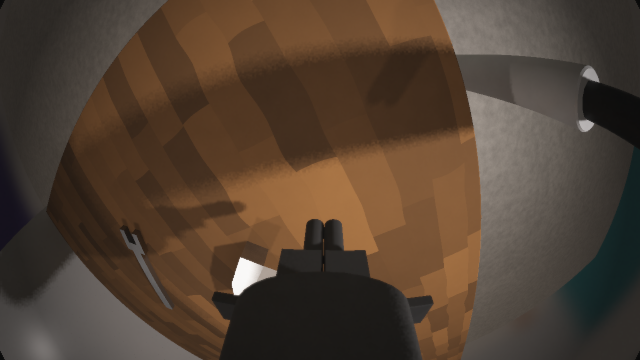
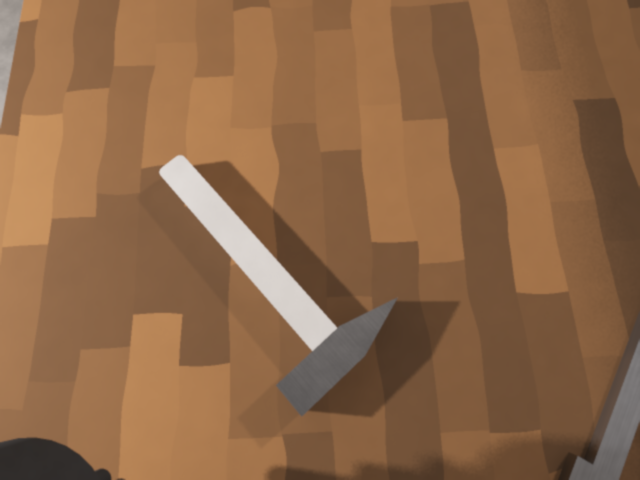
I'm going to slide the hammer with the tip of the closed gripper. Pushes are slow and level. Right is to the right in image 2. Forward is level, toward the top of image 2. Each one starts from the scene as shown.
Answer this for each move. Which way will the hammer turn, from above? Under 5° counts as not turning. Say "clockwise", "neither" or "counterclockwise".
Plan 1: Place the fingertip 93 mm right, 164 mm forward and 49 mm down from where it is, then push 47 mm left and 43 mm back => counterclockwise
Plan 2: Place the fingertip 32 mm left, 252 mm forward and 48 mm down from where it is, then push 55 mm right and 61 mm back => neither
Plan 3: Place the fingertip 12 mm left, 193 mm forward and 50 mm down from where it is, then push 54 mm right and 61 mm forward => clockwise
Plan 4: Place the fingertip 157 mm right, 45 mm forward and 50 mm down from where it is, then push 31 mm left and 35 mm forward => neither
